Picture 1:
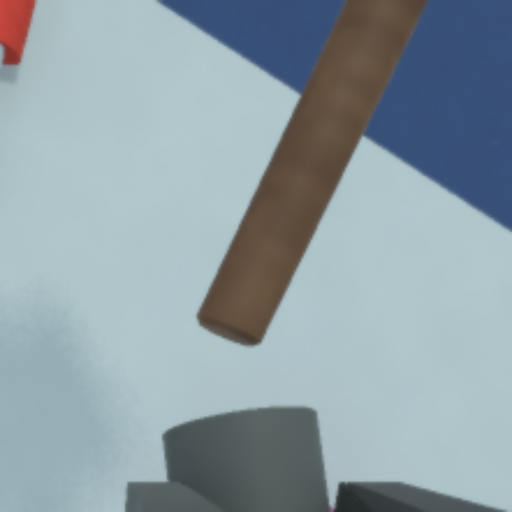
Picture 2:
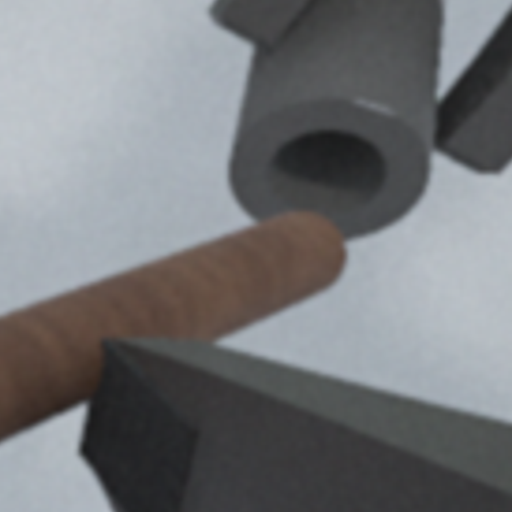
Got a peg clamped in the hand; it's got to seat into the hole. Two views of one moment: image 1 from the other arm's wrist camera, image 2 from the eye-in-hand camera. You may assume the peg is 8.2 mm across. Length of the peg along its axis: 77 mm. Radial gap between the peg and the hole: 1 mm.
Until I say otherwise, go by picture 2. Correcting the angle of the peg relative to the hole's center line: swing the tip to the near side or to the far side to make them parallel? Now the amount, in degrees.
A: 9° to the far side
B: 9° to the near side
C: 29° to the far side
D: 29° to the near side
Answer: D
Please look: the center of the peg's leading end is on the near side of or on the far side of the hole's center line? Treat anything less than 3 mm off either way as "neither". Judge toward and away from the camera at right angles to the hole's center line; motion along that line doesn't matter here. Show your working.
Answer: Picture 2: tip at (301, 253), hole at (326, 173)
Picture 1: tip at (225, 334), hole at (237, 425)
Let g be the gap along the axis, d the offset away from picture 2's camera, and s the offset to the right in picture 2
s ≈ -1.0 mm
In picture 2 it looks 7.5 mm out along the axis: 0.6 g + 0.8 d = 7.5
In picture 1 it looks 10.8 mm out along the axis: 0.98 g - 0.12 d + 0.13 s = 10.8
Solving: g = 11.3 mm, d = 0.9 mm
Answer: neither
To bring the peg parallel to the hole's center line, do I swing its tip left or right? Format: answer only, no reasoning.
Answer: Left
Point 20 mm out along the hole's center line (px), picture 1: (216, 258)
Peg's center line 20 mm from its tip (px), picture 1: (304, 171)
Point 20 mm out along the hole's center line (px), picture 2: (305, 308)
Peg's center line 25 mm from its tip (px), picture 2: (191, 298)
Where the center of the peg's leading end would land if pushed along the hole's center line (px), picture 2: (313, 180)
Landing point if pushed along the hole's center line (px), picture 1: (237, 427)
